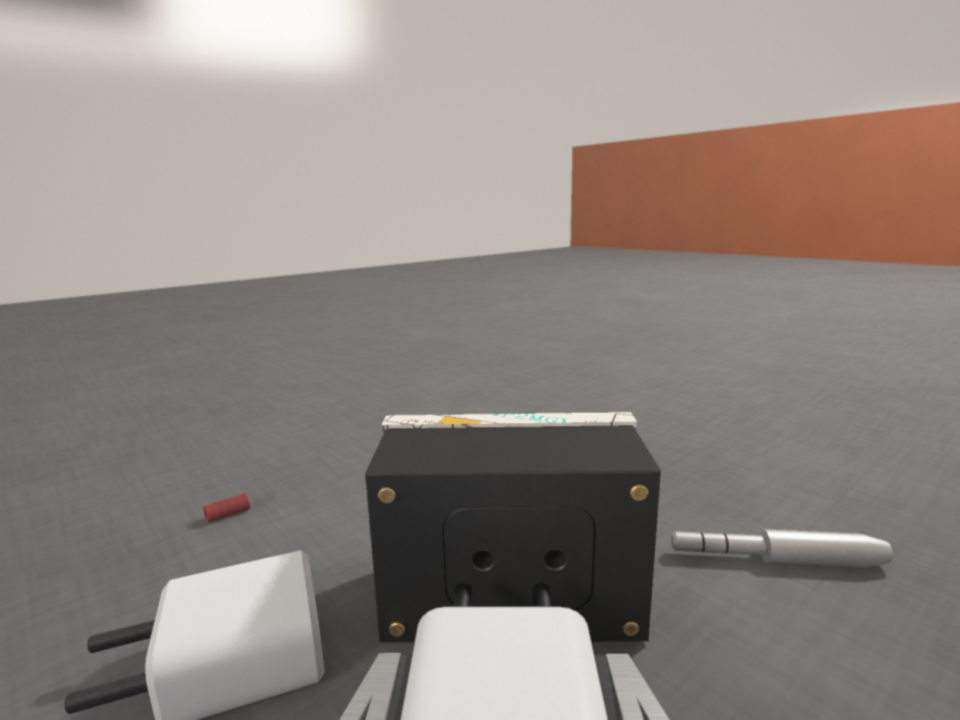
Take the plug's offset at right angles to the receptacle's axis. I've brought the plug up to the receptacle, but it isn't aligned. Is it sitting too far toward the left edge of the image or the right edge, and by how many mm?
The left edge, 4.7 mm
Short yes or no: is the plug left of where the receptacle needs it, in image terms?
Yes
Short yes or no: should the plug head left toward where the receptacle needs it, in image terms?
No
